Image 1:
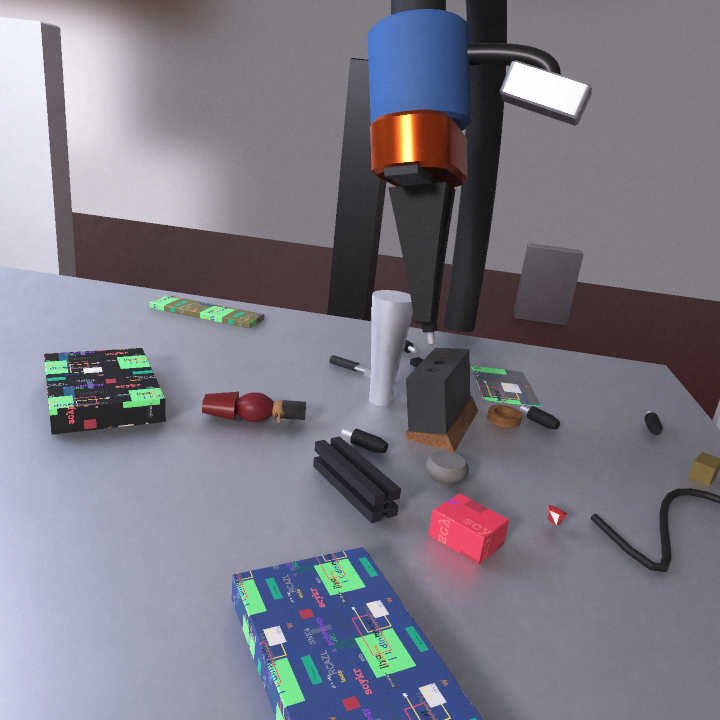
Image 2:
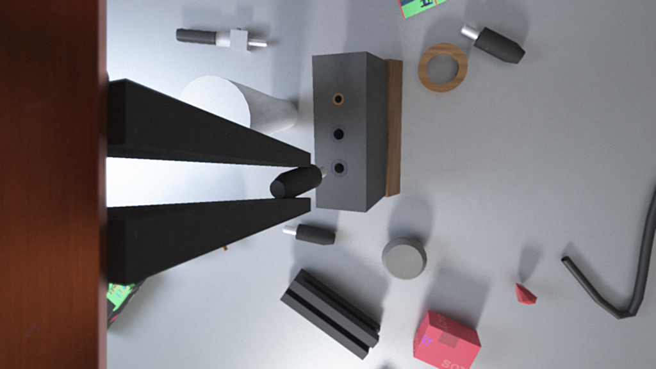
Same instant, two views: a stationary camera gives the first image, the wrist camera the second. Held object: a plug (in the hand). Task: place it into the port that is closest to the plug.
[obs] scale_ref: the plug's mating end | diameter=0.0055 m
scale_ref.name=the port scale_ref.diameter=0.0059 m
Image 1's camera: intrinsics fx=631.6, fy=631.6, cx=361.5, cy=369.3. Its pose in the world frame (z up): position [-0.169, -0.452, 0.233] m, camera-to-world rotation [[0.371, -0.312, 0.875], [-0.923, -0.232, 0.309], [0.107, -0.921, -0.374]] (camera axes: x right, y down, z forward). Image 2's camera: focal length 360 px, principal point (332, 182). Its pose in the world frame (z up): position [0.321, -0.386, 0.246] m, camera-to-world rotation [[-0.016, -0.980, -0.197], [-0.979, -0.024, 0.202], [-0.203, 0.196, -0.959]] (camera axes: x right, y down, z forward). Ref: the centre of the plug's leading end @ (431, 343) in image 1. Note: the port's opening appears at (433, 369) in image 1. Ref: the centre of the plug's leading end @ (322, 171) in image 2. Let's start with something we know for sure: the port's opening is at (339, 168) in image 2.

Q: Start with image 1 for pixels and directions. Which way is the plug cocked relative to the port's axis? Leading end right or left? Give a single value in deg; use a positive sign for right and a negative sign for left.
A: 5
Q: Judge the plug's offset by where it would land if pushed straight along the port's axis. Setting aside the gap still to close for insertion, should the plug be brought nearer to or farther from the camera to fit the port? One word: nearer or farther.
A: nearer
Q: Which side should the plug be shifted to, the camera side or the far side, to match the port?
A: The camera side, 2 mm.
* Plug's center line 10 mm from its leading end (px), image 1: (430, 331)
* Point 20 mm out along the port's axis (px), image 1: (432, 345)
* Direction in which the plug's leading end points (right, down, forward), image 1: [0.16, 0.94, 0.31]
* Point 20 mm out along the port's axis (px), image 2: (324, 174)
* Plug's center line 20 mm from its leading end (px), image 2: (301, 180)
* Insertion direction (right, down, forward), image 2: [0.38, -0.19, 0.90]
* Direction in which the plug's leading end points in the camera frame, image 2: [0.46, -0.22, 0.86]
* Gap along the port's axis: 21 mm
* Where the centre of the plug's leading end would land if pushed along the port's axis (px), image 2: (338, 165)
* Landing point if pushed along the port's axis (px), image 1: (432, 369)
